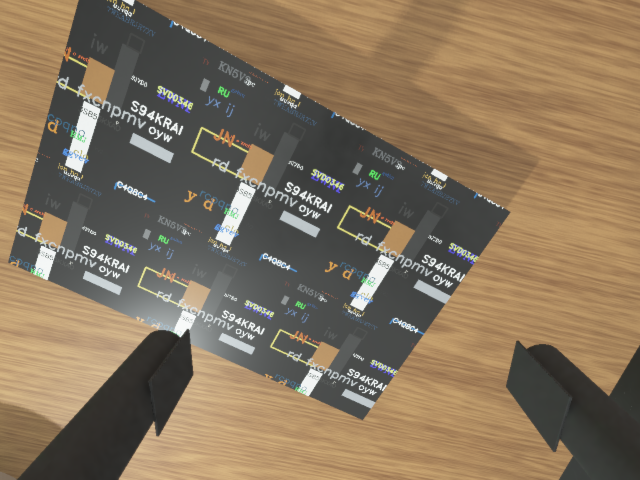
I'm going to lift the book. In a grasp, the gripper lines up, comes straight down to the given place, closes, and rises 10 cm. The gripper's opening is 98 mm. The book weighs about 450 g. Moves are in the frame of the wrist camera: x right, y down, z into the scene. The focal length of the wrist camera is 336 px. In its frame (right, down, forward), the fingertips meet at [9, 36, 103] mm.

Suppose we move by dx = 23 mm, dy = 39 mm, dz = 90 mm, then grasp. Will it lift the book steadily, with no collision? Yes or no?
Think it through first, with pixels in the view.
Open fingertips: [291, 368] and [462, 374]
Their height above the table: 8 mm
Way in: a finger hits the book at [289, 387].
Answer: No

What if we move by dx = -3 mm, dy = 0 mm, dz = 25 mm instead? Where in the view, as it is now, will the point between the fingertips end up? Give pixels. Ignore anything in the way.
[336, 334]

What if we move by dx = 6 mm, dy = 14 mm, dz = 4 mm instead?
[369, 396]

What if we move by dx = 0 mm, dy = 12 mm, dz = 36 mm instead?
[342, 357]
